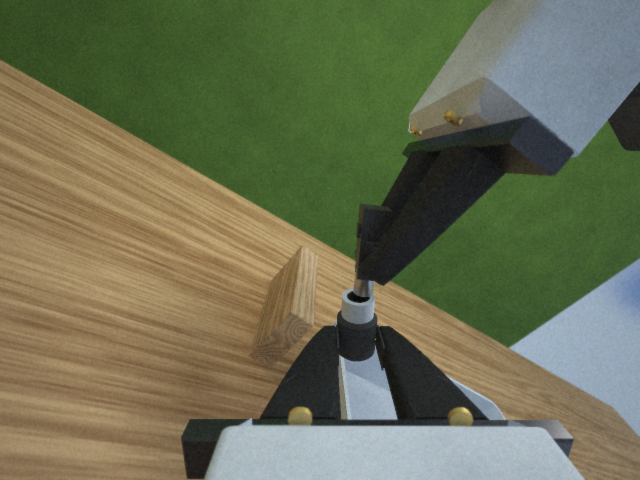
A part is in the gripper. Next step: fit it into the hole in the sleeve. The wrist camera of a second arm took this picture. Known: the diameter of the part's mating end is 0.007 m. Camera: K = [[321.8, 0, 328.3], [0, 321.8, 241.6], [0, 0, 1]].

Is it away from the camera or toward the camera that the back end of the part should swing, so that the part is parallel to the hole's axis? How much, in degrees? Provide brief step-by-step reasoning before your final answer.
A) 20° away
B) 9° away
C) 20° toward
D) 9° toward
Tip at (362,293)
30 mm back along its center line: (375,209)
If it were straight, that would be at (368,211)
The difference has a component of 4.2 px away from the camera
At about 0.88 px/mm, that's 4.2 / 0.88 = 4.8 mm
Its back end leans asin(4.8 / 30) = 9° that way, so its tip points toward the camera
Answer: D
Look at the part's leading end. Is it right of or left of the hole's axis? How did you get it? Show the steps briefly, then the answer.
Tip at (362,293), hole at (358,296)
Gap along the axis ≈ 1.3 mm
Pushed straight in, it lands at (362,296)
Its miss has a component of 4.1 px right
Scale that way ≈ 2.84 px/mm
Offset = 4.1 / 2.84 = 1.4 mm
Answer: right
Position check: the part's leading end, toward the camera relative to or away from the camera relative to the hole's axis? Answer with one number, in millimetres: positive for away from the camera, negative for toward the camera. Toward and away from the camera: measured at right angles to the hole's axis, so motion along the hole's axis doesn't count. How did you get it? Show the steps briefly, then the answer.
Tip at (362,293), hole at (358,296)
Gap along the axis ≈ 1.3 mm
Pushed straight in, it lands at (362,296)
Its miss has a component of 0.5 px away from the camera
Scale that way ≈ 1.5 px/mm
Offset = 0.5 / 1.5 = 0.3 mm
Answer: 0.3
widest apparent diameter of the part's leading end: 20 px
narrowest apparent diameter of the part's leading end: 7 px
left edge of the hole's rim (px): (347,295)
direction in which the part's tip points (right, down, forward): [-0.12, 0.96, 0.24]
